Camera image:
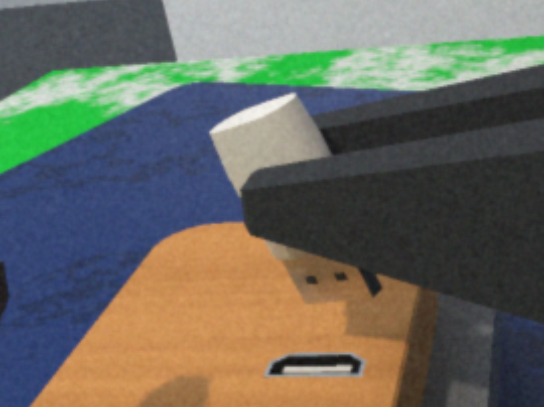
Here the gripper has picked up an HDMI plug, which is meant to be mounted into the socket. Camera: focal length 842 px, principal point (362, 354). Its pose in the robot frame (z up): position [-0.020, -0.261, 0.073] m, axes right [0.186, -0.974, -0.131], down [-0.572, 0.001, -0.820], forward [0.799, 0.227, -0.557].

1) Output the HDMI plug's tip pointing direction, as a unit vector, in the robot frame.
[-0.03, -0.32, -0.95]

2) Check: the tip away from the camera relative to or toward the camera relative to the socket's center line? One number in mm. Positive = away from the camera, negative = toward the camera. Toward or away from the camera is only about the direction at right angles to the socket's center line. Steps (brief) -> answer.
Tip at (346, 293), socket at (316, 364)
Gap along the axis ≈ 13.1 mm
Pushed straight in, it lands at (358, 365)
Its miss has a component of 7.8 px toward the camera
Scale that way ≈ 3.53 px/mm
Offset = 7.8 / 3.53 = 2.2 mm
Answer: -2.2

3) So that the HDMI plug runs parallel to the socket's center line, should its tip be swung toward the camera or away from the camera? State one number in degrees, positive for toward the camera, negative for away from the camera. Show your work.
If it were straight, the HDMI plug would be seen about 60° from end-on
It's seen about 68° from end-on
Its top leans 68 - 60 = 8° away from the camera, so its tip points toward the camera
Answer: -8

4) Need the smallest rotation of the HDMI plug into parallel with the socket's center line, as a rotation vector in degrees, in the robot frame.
[18, -2, 0]

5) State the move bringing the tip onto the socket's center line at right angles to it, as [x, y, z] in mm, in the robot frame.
[0.1, 7.0, 0.0]

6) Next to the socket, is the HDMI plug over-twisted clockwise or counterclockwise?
clockwise

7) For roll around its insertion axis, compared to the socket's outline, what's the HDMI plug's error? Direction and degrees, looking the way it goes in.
Clockwise 25°
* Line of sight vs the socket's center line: 56 degrees
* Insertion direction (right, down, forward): [0.13, 0.82, 0.56]
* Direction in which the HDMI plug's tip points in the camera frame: [0.43, 0.79, 0.43]
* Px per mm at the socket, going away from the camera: 3.5
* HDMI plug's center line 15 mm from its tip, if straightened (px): (331, 201)
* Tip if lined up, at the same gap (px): (302, 294)
